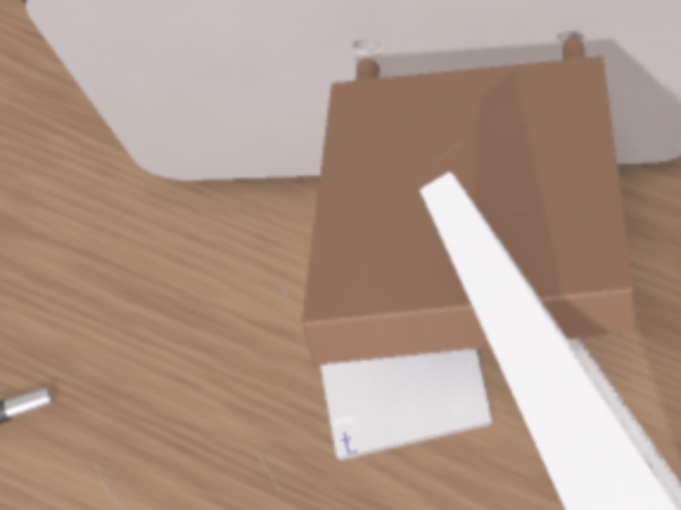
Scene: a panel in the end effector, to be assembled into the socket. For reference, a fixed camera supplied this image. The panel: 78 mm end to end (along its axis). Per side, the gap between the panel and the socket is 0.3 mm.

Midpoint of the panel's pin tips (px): (470, 56)
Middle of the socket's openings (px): (468, 43)
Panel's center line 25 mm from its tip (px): (471, 130)
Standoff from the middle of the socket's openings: 2.4 mm
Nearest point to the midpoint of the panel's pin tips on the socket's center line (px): (468, 54)
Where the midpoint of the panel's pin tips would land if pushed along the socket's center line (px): (470, 44)
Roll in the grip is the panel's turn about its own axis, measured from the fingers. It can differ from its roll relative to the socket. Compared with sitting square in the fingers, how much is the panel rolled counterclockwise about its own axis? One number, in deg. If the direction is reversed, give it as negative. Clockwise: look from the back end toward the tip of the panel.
-5
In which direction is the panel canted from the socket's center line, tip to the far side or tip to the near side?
Far side
